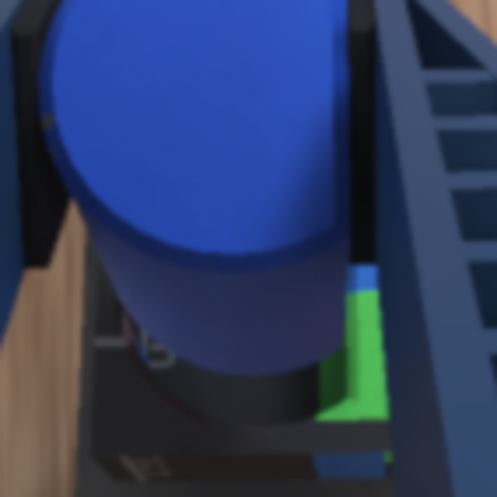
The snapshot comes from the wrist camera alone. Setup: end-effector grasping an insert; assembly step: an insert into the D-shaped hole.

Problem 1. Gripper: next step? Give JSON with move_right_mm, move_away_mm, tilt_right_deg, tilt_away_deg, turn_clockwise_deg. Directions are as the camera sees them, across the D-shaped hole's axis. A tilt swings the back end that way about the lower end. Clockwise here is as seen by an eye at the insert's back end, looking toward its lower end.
{"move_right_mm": -0.4, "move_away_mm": -1.2, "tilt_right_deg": -2, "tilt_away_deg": 2, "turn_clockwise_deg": 0}
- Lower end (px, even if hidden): (254, 224)
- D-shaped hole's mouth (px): (264, 281)
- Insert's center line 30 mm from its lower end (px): (239, 113)
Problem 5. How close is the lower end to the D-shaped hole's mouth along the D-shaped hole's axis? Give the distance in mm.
Can't tell exactly when looking along the axis: roughly 10 to 28 mm. A look from the side would settle it.
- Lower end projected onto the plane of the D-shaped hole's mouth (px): (265, 267)
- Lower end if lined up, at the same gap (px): (253, 239)
